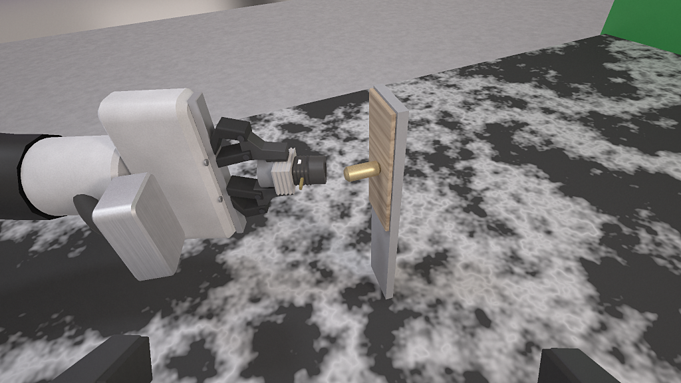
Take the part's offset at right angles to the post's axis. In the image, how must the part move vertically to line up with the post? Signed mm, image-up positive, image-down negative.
-6.5 mm
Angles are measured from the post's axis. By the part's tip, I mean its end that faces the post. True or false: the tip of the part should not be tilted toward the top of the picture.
False
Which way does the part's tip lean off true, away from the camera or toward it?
Toward
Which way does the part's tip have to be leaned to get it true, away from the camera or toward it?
Away
